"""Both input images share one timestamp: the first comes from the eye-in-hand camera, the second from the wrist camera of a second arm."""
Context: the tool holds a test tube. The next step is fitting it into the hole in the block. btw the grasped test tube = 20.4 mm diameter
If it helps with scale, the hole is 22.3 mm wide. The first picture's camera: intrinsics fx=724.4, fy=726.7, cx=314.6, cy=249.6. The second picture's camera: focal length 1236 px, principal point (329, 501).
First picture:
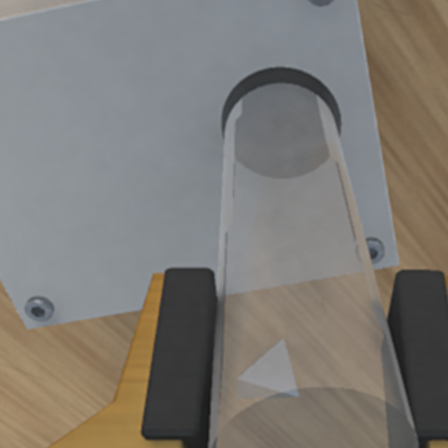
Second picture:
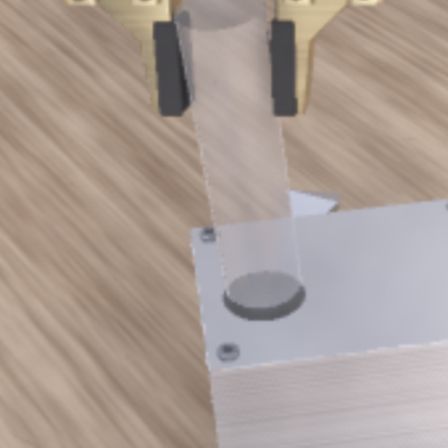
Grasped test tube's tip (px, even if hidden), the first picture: (280, 134)
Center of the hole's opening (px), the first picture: (281, 125)
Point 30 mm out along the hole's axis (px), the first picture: (277, 207)
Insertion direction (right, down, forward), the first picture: [-0.02, -0.55, 0.83]
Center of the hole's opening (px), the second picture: (264, 295)
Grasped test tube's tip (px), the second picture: (264, 287)
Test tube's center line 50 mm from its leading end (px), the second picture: (236, 115)
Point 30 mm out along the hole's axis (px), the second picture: (255, 197)
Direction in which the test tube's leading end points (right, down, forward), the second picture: [0.09, 0.69, 0.71]
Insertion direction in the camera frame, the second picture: [0.03, 0.70, 0.72]
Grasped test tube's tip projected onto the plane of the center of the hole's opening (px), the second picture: (264, 293)
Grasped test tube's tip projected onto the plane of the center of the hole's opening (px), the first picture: (281, 130)

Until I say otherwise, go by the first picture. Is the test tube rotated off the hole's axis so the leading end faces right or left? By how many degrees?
Left, 4°

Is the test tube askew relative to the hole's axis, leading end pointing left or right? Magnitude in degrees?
Left, 4°

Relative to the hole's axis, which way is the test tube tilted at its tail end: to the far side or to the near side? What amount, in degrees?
0°

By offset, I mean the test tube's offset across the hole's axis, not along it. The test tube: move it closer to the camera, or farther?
Closer

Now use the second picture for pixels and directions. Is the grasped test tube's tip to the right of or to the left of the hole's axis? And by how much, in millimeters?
0 mm

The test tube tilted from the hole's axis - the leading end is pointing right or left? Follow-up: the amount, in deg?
Right, 4°

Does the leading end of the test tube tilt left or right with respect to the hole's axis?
Right
